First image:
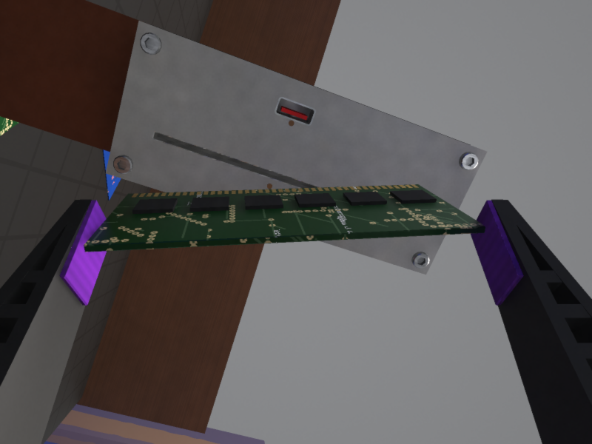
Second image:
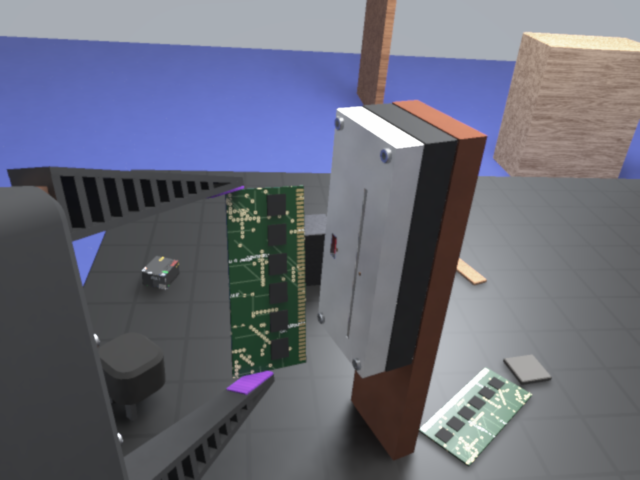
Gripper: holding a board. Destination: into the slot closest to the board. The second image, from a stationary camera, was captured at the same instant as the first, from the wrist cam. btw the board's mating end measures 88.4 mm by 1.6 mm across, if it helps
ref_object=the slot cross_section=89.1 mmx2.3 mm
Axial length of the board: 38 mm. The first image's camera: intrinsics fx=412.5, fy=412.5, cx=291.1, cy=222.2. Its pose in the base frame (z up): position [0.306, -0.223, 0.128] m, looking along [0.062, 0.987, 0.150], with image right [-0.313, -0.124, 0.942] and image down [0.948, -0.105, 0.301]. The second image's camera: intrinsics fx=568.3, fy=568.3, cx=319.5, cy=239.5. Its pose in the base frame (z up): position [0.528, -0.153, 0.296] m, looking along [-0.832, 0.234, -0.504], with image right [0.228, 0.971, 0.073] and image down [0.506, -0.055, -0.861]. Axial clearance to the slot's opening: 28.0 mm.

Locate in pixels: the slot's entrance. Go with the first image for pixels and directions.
(273, 175)
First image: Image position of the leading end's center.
(279, 191)
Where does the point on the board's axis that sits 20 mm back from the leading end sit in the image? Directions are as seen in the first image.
(287, 212)
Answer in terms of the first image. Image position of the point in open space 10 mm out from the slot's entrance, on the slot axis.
(273, 181)
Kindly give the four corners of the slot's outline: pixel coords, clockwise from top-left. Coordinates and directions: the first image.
(158, 133), (380, 208), (378, 213), (157, 139)
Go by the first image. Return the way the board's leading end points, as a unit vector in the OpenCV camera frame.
[-0.13, -0.34, 0.93]
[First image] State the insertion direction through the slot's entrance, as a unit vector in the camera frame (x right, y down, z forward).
[-0.05, -0.32, 0.95]
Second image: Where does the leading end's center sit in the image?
(304, 276)
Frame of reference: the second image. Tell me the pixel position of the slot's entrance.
(355, 269)
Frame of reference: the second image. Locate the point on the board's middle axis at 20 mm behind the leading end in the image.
(266, 281)
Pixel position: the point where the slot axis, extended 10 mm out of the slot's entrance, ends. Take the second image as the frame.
(338, 273)
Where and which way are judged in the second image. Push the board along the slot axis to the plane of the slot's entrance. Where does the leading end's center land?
(354, 265)
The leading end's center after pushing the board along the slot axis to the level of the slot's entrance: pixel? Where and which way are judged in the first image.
(277, 172)
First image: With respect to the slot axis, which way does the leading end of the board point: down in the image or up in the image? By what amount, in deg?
1° up
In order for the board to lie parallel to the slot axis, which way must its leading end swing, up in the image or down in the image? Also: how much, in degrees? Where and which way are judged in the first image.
1° down
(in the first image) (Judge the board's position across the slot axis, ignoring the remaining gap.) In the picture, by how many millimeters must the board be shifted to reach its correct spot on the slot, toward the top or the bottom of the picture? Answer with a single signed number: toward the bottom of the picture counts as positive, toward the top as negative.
+1 mm
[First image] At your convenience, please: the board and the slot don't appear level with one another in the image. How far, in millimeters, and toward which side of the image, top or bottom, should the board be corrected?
Toward the bottom, 1 mm
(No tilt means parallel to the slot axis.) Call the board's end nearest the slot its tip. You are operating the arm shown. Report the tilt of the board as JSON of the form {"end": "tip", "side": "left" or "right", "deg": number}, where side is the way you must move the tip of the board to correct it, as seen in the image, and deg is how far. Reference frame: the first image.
{"end": "tip", "side": "right", "deg": 5}
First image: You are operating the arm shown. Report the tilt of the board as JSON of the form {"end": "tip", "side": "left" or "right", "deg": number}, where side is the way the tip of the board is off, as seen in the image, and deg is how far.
{"end": "tip", "side": "left", "deg": 5}
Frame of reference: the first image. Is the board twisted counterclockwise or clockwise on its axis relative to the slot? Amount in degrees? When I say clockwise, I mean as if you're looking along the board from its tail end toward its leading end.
19° counterclockwise
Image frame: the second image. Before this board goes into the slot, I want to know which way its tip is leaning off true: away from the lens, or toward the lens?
Away from the lens
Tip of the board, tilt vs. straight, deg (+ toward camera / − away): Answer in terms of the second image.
-3°
